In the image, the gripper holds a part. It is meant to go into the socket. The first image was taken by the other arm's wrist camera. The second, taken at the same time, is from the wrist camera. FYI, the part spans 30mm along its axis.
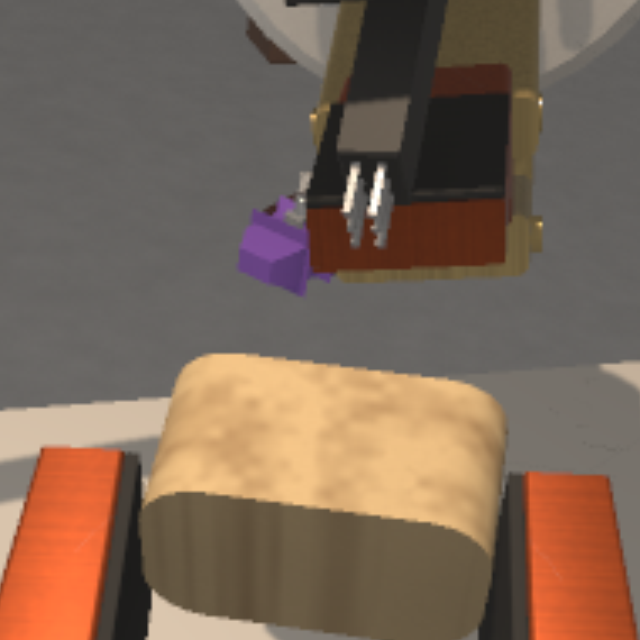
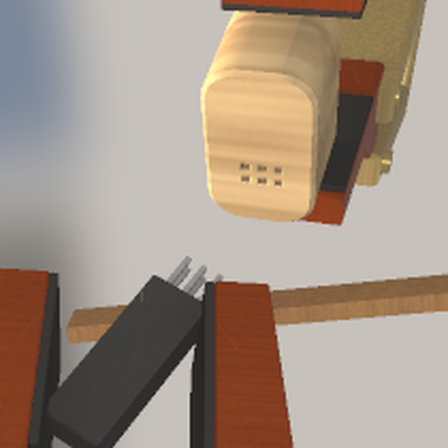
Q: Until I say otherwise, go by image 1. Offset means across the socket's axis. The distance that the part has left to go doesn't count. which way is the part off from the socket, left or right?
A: left
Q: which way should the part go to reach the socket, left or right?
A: right
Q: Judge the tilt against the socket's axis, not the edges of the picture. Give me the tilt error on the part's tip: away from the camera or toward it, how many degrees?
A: Away from the camera, 18°
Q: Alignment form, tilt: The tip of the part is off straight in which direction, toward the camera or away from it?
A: The tip is off straight by 18° away from the camera.
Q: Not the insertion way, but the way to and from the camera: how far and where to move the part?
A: 1.4 mm farther from the camera
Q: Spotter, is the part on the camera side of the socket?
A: Yes
